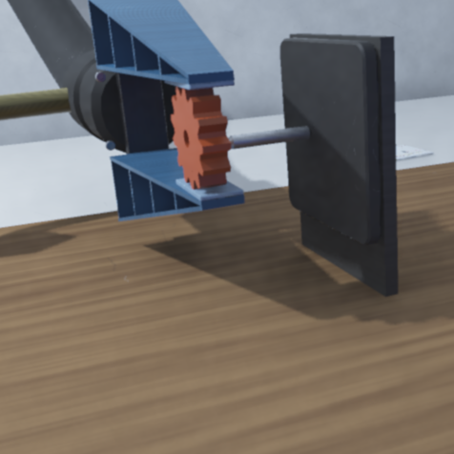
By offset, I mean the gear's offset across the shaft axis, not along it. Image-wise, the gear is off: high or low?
High
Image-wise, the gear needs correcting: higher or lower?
Lower
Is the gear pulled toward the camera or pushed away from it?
pulled
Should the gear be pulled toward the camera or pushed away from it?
pushed
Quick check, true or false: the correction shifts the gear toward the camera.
False
